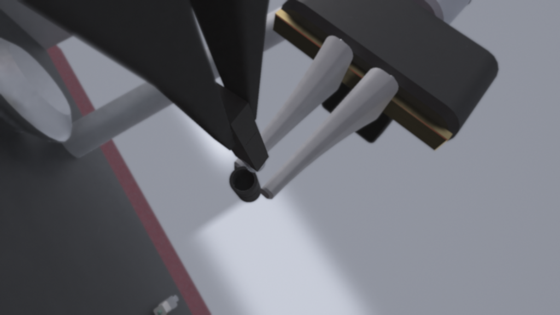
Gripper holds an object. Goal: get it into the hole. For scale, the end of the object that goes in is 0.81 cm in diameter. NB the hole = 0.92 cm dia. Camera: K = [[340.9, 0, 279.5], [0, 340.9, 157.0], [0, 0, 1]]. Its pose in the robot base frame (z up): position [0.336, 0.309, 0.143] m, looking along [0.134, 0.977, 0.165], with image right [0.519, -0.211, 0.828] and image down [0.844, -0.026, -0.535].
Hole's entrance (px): [243, 180]
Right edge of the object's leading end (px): [265, 162]
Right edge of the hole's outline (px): [254, 180]
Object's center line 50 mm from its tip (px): [224, 104]
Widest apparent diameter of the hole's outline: 22 px
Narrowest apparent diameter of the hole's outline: 21 px
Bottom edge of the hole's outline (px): [242, 190]
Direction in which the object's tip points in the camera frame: [0.09, 0.31, 0.95]
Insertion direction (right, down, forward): [0.01, 0.27, 0.96]
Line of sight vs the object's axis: 19°
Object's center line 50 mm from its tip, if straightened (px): [239, 111]
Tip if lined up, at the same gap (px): [239, 173]

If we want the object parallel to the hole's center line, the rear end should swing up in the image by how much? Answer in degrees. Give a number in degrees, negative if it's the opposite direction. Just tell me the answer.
-2

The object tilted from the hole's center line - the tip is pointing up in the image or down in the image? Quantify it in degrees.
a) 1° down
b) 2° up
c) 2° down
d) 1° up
c

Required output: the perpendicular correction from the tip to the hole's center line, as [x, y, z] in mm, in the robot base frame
[0.3, 0.1, -7.4]

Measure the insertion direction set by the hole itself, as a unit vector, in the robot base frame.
[0.36, 0.93, 0.02]

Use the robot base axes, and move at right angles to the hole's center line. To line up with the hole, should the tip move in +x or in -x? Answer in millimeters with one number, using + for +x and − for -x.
0.3

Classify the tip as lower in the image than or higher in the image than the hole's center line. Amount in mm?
Higher, 4.3 mm

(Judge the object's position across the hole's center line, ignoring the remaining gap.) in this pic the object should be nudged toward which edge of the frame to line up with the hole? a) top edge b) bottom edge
b

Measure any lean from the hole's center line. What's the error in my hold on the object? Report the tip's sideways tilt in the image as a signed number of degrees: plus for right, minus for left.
5°

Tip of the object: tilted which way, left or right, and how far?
5° to the right
